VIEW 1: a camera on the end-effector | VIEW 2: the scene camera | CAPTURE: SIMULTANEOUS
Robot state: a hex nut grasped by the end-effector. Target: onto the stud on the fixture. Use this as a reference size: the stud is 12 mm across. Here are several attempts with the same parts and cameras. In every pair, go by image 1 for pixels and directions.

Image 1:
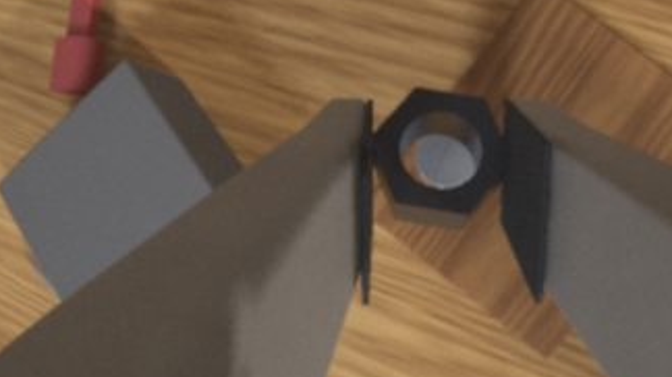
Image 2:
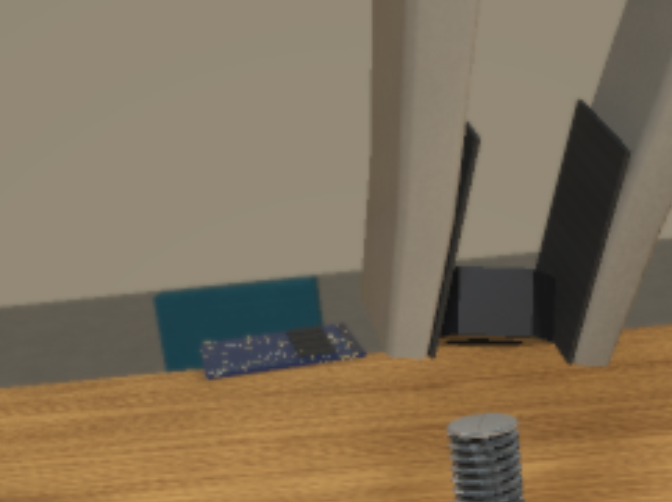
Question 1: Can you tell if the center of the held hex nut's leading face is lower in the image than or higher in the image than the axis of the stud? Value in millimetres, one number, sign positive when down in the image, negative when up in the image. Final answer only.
4
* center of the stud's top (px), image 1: [445, 156]
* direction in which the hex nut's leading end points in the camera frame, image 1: [0.00, 0.31, 0.95]

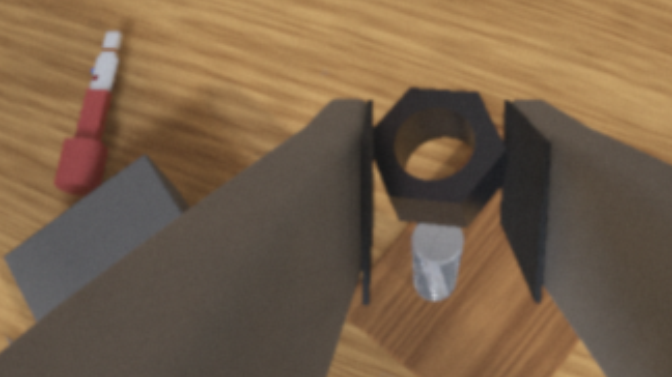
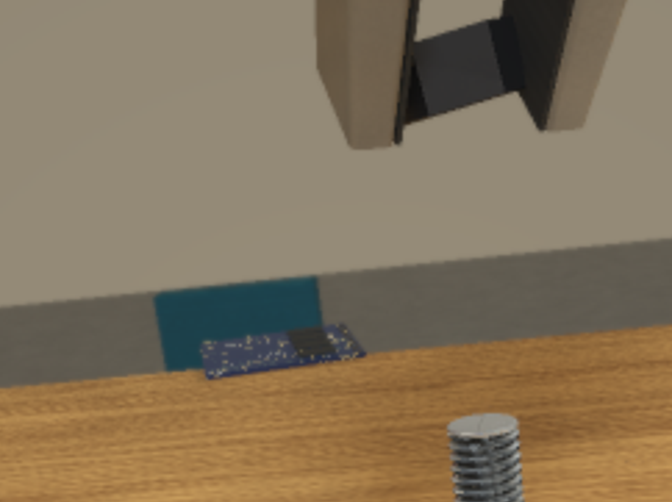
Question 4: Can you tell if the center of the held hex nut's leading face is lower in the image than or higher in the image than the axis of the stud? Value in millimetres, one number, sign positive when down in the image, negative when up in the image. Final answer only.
2
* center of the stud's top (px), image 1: [437, 238]
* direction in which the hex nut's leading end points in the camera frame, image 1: [0.19, 0.43, 0.88]
